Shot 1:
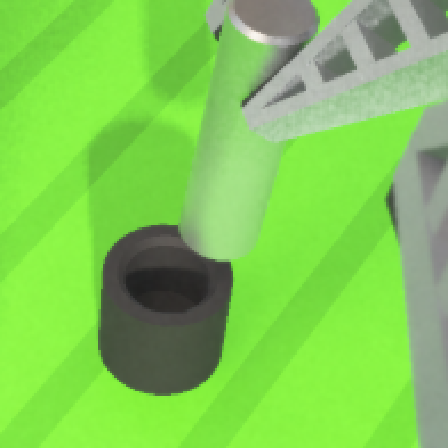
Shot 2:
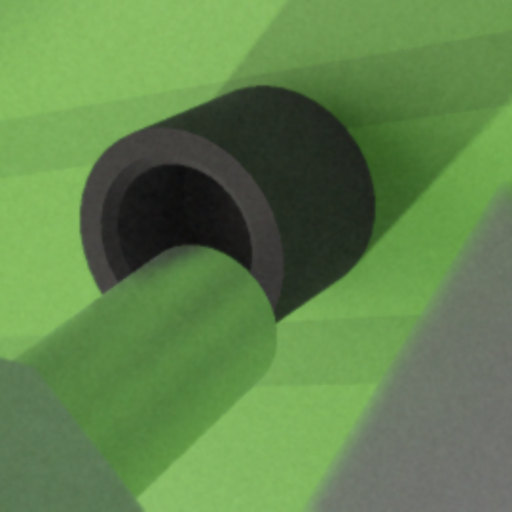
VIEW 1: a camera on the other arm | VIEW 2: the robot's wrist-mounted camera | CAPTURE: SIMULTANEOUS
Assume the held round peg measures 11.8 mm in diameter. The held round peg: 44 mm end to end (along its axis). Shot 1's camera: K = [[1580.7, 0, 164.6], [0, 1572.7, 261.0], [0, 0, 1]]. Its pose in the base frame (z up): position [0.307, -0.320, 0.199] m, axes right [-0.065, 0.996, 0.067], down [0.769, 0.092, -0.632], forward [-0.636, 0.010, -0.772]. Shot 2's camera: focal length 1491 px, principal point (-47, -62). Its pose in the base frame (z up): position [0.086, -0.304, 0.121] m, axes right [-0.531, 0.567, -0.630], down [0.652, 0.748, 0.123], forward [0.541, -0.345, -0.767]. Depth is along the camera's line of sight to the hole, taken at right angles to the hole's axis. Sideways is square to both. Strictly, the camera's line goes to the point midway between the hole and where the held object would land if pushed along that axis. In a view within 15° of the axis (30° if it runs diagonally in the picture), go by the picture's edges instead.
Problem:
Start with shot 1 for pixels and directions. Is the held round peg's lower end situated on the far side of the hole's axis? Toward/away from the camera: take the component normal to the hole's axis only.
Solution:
yes

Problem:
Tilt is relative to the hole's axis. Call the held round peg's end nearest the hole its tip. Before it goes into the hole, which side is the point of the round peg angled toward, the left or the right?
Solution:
It's angled toward the left.

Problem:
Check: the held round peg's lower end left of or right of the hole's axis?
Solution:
right

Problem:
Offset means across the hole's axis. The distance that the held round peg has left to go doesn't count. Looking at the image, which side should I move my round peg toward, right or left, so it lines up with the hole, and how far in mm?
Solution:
Left, 6.5 mm
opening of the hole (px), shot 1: (168, 274)
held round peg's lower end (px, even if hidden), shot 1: (218, 232)
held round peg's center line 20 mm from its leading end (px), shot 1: (241, 138)
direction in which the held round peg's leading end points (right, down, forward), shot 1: [-0.14, 0.63, 0.77]
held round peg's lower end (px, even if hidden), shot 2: (209, 316)
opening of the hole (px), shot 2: (176, 242)
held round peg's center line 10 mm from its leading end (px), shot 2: (146, 368)
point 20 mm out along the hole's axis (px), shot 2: (35, 319)
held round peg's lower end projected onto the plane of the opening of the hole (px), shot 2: (251, 289)
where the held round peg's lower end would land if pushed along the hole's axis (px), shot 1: (213, 261)

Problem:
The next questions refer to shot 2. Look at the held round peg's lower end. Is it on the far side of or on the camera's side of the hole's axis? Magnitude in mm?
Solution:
4.1 mm to the camera's side

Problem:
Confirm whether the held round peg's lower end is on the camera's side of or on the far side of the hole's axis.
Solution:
camera's side
